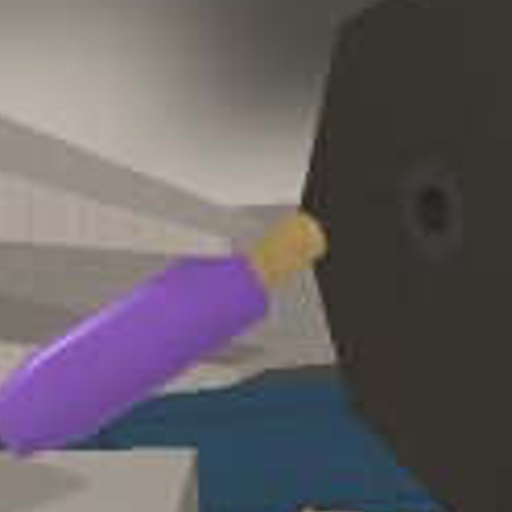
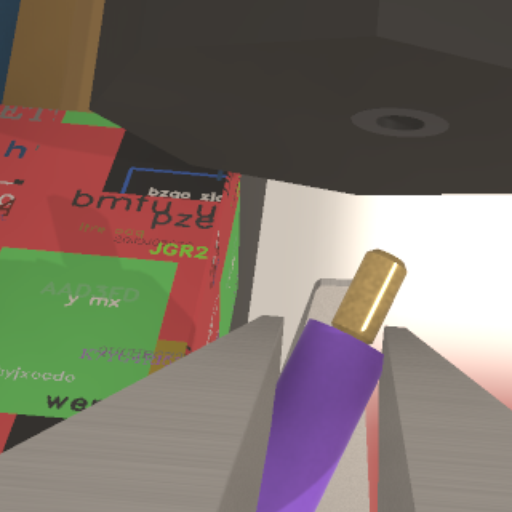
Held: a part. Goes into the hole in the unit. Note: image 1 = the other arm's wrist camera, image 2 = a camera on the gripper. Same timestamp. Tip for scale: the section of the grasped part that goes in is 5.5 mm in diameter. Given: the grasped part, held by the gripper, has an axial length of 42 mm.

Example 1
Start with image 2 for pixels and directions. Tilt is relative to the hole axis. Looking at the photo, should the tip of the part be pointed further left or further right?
It should be pointed further left.
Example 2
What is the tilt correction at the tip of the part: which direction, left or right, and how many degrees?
Left, 22°
